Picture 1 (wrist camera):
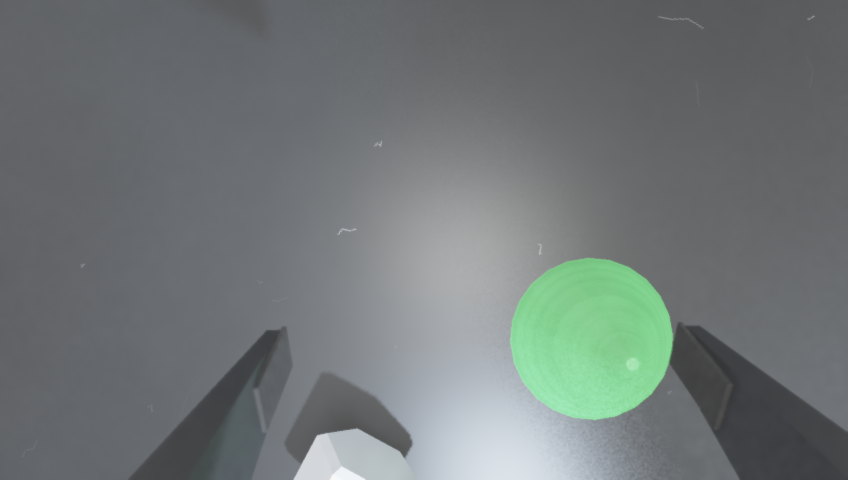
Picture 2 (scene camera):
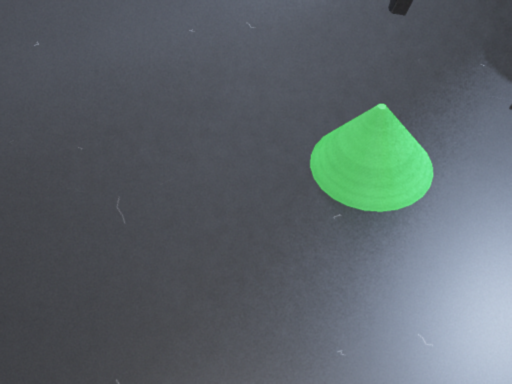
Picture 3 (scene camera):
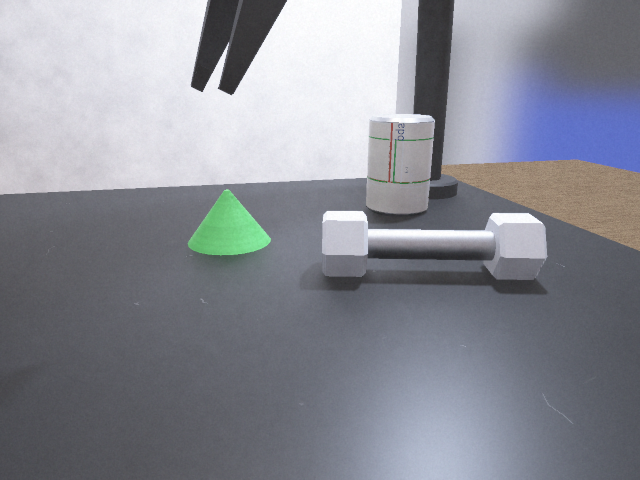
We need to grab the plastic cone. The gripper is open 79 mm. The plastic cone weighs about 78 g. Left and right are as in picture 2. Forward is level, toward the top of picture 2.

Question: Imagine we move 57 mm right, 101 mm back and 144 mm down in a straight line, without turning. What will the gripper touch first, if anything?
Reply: The table
